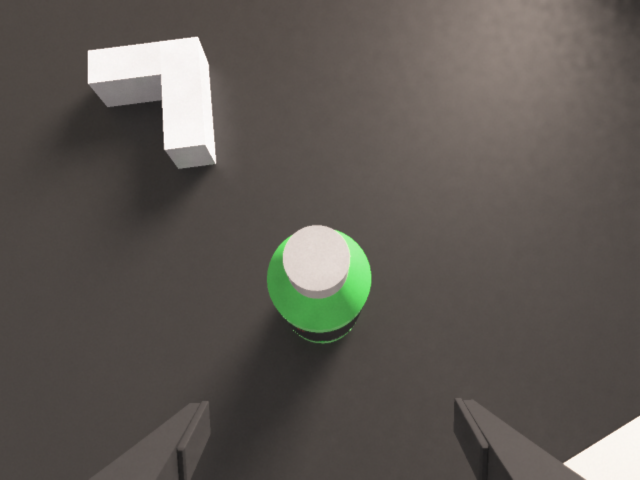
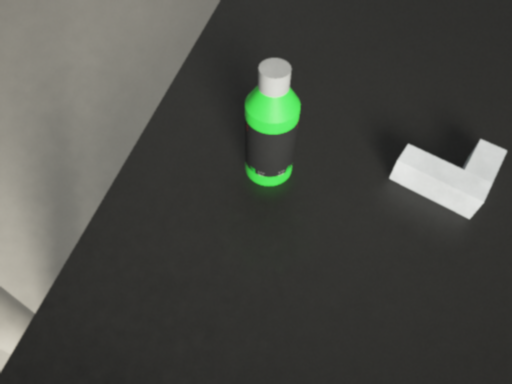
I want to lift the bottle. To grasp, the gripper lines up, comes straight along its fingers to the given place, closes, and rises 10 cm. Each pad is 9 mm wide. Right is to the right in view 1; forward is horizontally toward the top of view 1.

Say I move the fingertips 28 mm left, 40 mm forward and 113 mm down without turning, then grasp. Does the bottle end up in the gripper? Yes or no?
No

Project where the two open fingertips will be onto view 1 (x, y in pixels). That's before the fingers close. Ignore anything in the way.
[215, 314] and [335, 312]

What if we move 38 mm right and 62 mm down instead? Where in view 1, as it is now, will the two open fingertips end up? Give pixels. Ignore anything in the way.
[350, 403] and [513, 401]

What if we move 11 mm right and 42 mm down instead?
[273, 406] and [455, 404]

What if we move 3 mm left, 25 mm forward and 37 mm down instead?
[231, 329] and [410, 326]

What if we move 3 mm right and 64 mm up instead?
[107, 461] and [619, 456]

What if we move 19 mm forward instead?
[214, 338] and [447, 335]

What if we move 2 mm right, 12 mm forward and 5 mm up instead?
[216, 367] and [462, 364]
